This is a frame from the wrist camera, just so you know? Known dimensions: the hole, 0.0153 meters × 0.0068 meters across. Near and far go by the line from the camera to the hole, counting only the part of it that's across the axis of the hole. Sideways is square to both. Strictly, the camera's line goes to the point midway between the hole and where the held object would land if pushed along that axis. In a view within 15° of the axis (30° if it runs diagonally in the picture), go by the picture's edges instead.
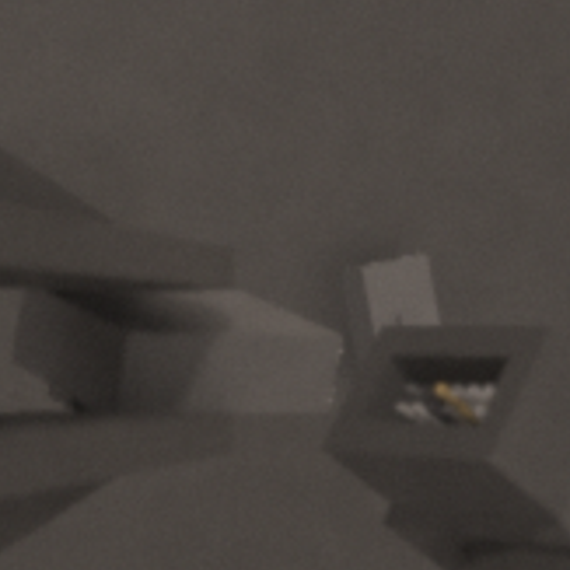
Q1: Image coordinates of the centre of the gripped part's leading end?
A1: (285, 349)

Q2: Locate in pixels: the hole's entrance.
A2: (432, 389)

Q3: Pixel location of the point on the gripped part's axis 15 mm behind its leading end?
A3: (135, 348)

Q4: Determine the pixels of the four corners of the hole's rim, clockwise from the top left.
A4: (390, 355), (510, 356), (477, 426), (358, 420)

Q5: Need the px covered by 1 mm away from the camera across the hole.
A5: 6.7

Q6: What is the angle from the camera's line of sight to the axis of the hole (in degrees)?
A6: 55 degrees

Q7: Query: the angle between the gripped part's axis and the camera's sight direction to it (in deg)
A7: 53 degrees

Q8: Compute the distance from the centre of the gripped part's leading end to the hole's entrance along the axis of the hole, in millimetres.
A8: 13.1 mm

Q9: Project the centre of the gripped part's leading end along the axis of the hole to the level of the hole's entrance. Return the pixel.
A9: (385, 429)

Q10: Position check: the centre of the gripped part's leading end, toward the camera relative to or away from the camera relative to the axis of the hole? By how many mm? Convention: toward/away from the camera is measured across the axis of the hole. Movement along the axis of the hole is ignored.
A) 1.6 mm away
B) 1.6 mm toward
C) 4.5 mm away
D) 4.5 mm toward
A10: A

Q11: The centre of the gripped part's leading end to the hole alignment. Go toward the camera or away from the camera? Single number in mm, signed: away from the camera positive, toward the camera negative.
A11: -1.6

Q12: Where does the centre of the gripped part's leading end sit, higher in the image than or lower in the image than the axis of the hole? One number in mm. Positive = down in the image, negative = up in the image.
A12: 5.3

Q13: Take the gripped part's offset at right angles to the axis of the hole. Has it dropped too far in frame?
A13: Yes

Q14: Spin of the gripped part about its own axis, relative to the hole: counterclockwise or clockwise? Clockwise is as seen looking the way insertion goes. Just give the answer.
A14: Clockwise

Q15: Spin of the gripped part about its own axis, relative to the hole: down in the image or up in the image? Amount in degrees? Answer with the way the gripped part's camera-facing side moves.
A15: Down, 15 degrees

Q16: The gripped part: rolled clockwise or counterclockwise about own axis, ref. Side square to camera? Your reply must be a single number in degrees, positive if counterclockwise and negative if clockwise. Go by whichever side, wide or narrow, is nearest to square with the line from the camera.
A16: -15

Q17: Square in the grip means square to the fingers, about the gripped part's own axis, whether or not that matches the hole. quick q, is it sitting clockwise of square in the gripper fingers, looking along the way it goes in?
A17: yes

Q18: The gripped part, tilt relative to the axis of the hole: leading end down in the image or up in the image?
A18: Up

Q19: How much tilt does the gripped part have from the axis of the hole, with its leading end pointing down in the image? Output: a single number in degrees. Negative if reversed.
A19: -30

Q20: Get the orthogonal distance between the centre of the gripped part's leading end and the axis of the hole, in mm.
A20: 5.5 mm
